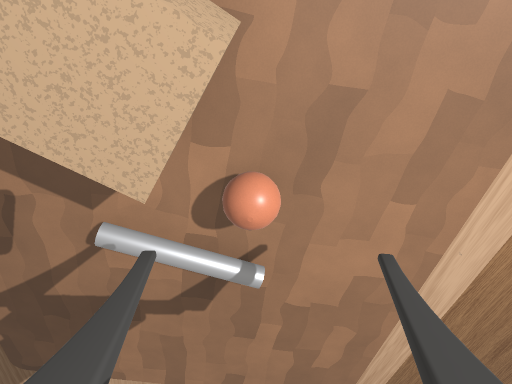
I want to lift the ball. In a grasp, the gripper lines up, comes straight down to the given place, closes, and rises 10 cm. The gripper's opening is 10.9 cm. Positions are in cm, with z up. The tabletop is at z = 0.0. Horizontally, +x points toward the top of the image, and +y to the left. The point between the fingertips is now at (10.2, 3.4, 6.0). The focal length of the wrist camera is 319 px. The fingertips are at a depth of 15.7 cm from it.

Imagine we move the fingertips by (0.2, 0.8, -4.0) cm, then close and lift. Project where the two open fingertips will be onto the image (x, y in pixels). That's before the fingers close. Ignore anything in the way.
(161, 202) and (345, 203)

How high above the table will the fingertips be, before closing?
2.0 cm

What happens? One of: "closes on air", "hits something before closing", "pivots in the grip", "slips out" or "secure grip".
secure grip
